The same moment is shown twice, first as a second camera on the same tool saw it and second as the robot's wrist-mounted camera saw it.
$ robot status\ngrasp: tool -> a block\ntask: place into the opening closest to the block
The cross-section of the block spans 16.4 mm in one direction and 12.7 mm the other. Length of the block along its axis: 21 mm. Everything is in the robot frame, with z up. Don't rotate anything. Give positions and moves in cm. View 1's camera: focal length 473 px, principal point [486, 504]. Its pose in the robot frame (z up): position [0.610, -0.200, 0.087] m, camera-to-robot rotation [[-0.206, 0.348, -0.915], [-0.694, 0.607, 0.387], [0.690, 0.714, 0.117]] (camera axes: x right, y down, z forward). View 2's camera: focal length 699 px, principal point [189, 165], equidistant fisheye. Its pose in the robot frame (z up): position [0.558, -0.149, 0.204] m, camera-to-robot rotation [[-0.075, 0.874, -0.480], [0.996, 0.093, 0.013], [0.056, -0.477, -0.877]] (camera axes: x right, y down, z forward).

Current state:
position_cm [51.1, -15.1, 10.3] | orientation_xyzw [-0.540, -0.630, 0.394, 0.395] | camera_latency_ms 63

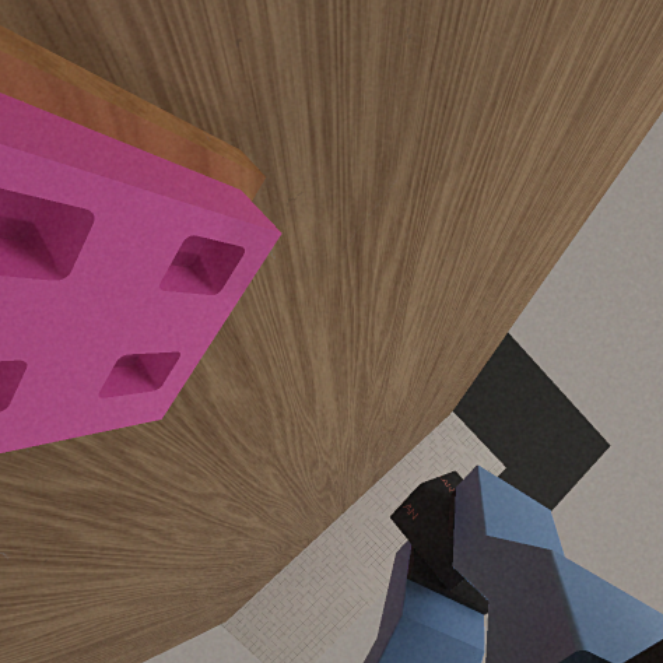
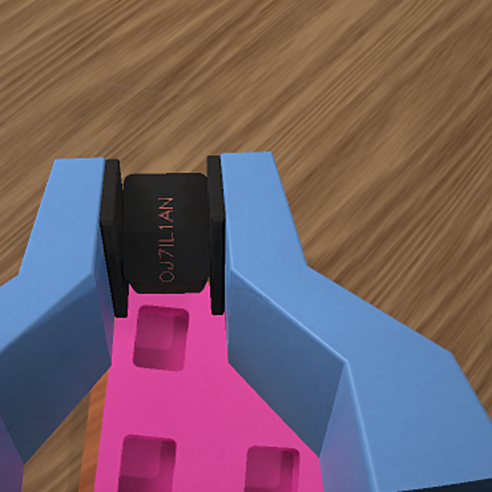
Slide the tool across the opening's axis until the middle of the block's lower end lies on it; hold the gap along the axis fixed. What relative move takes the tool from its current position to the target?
[-0.1, 0.0, 0.0]
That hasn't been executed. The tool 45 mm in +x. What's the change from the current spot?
[4.5, 0.0, 0.0]
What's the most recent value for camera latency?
63 ms
